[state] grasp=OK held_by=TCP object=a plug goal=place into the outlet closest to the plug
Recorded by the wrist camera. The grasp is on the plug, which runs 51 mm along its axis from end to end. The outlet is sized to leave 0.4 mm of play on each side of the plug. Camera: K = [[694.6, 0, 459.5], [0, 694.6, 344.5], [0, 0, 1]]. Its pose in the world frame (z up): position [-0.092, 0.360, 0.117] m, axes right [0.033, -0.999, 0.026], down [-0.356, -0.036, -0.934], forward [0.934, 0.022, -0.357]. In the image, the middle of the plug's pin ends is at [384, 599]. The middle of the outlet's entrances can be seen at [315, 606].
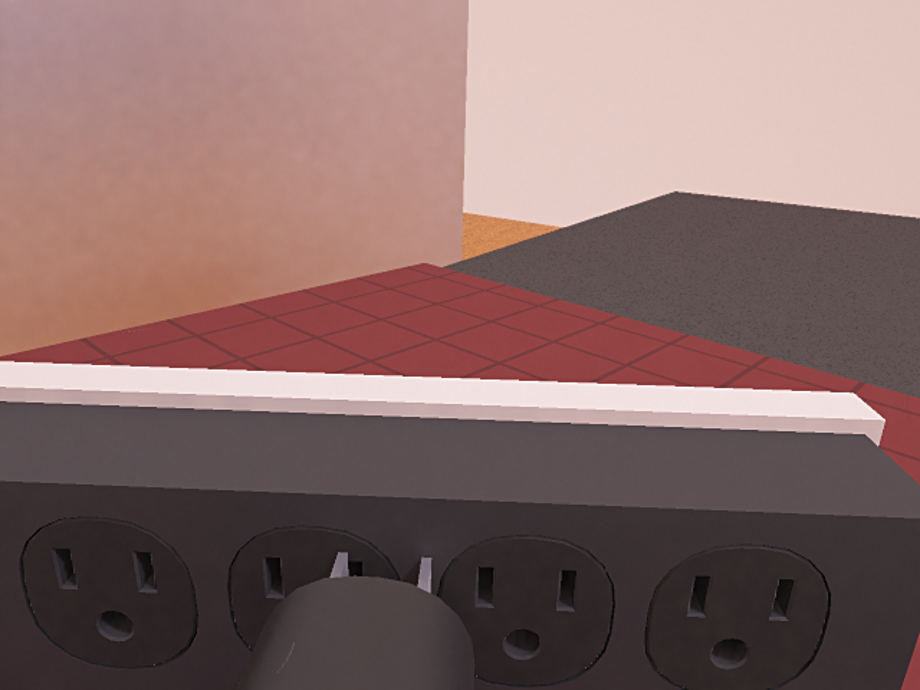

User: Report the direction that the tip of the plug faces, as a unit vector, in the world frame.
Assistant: [1.00, 0.00, -0.05]

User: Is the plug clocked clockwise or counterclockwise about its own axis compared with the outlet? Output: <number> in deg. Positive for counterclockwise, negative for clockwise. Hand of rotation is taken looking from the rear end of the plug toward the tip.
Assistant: -1

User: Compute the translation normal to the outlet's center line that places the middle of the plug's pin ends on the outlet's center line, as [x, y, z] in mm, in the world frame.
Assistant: [0.0, 11.0, -2.5]

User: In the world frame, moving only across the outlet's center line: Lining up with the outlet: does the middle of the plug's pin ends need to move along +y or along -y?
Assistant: +y

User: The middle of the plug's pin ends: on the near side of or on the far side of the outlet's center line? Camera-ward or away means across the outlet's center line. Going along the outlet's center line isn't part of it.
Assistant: Near side

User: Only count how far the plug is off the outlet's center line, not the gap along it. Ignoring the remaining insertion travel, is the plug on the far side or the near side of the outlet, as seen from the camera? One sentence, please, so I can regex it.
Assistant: It is on the near side.

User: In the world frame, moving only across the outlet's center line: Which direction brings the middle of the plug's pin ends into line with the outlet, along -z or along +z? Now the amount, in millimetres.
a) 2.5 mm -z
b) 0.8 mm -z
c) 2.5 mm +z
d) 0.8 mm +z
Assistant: a

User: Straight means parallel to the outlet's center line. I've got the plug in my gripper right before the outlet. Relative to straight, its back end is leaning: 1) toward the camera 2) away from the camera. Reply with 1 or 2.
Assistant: 1

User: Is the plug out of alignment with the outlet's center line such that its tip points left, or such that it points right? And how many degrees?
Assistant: Right, 1°

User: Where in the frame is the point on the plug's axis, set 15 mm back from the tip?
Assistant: [369, 671]

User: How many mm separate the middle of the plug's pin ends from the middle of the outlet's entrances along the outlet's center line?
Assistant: 0.6 mm

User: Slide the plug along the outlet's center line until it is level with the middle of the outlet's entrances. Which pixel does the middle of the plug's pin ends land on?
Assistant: [385, 596]
